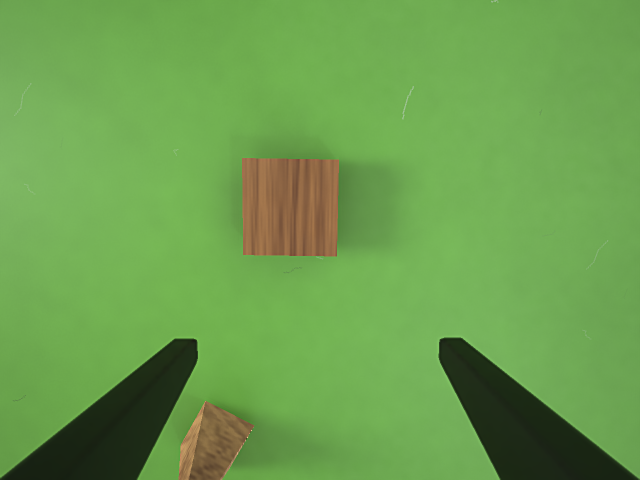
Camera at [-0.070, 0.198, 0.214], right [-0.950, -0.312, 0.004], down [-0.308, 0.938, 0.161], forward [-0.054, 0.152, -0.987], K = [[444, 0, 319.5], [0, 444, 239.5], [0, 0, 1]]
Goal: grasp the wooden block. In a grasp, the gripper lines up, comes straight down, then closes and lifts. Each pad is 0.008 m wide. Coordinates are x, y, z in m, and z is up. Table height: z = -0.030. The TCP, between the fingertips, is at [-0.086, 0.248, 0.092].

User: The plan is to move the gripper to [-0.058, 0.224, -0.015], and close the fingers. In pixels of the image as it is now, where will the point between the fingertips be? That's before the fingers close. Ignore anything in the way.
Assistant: [279, 207]

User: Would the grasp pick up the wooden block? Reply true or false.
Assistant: true

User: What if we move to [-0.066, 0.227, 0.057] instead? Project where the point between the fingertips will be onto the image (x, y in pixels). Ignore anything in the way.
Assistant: [282, 242]

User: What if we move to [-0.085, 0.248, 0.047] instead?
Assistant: [315, 301]

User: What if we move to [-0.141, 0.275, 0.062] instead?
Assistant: [436, 425]

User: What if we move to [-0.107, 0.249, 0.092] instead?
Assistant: [383, 373]

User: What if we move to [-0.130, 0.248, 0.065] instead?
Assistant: [435, 355]

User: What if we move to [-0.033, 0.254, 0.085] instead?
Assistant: [145, 306]

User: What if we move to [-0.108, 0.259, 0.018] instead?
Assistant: [355, 319]
